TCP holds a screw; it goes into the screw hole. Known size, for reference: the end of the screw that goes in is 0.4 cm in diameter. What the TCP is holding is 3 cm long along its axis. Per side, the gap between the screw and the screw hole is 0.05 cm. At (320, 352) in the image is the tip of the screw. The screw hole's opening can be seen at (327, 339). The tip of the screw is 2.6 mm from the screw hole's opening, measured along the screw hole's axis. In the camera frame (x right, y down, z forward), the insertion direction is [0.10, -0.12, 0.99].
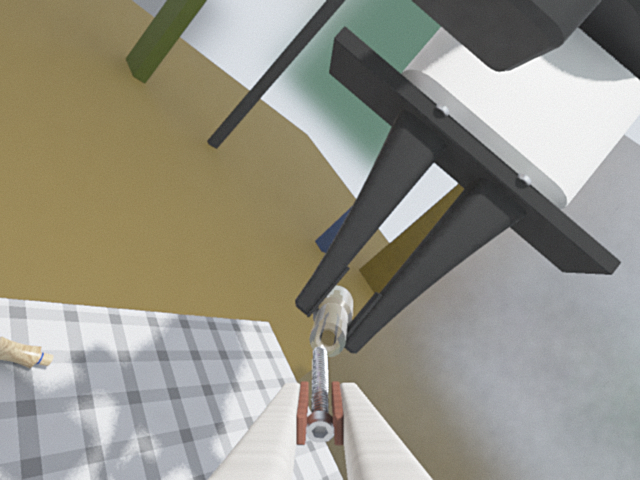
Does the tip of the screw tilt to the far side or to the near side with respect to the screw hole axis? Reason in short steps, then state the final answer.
If it were straight, the screw would be seen about 23° from end-on
It's seen about 32° from end-on
Its rear end leans 32 - 23 = 9° to the far side, so its tip points to the near side
=> Near side
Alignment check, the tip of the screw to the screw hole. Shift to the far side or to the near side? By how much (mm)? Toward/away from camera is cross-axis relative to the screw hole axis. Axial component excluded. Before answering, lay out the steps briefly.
Tip at (320, 352), screw hole at (327, 339)
Gap along the axis ≈ 2.6 mm
Pushed straight in, it lands at (320, 348)
Its miss has a component of 9.8 px to the far side
Scale that way ≈ 3.35 px/mm
Offset = 9.8 / 3.35 = 2.9 mm
=> Near side, 2.9 mm
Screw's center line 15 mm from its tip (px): (320, 386)
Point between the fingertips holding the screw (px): (320, 393)
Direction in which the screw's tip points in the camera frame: [0.00, -0.29, 0.96]
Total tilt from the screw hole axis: 11°
